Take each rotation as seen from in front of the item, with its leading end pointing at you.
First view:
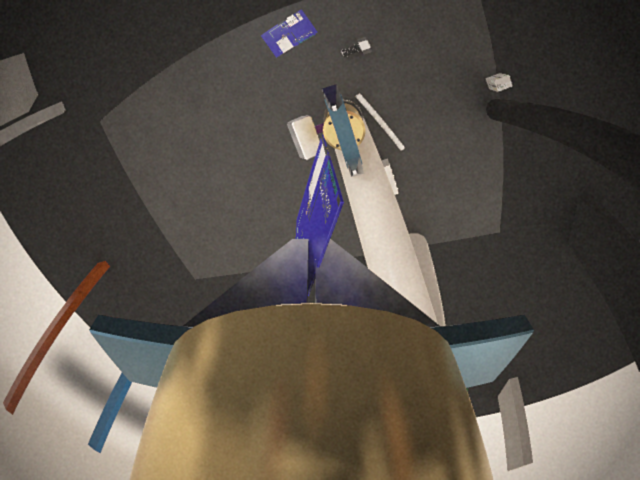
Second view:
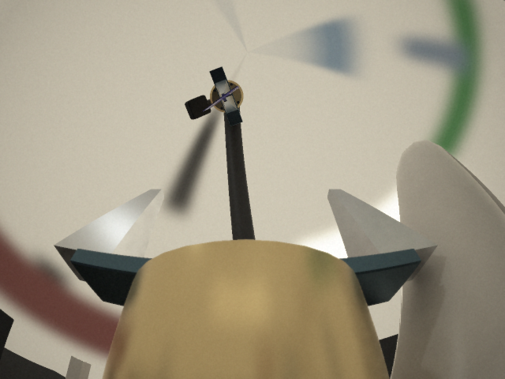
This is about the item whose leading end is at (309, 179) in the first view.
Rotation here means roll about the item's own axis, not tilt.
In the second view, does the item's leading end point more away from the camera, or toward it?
Toward
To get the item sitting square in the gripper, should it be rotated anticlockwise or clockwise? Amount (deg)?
Clockwise, 16°
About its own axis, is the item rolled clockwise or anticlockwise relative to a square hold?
Anticlockwise
